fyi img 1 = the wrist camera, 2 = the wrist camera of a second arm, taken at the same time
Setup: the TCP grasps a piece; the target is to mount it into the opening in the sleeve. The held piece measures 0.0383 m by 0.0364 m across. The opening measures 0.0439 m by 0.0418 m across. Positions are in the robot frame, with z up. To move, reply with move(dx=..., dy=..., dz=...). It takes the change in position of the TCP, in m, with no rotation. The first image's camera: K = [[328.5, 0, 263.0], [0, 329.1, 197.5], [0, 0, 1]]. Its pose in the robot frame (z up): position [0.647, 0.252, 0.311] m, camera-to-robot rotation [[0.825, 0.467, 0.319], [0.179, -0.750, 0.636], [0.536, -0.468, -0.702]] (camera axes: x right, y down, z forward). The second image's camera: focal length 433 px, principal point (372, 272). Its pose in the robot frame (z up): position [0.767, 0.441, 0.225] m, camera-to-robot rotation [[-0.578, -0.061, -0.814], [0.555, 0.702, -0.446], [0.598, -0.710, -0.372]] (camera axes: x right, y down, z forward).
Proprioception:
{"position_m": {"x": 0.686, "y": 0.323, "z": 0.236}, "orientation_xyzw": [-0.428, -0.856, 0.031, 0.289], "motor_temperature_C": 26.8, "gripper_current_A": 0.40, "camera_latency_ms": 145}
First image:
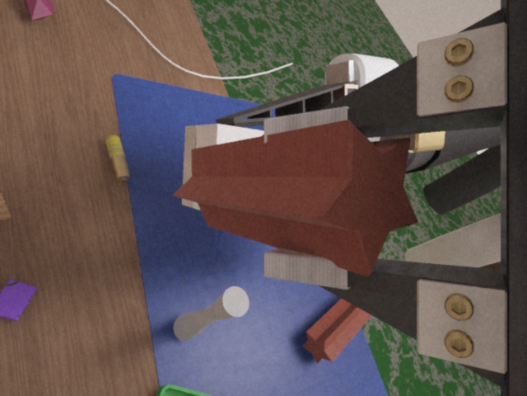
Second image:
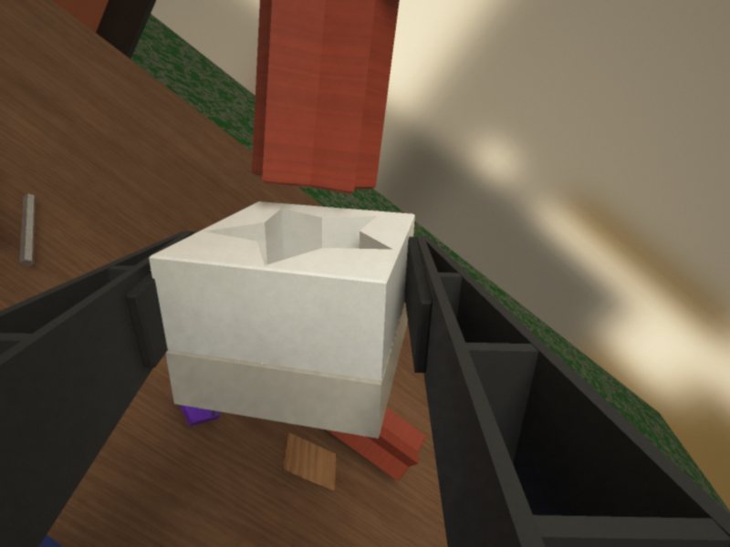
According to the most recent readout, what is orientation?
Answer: [-0.428, -0.856, 0.031, 0.289]

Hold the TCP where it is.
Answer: move(dx=0.000, dy=0.000, dz=0.000)
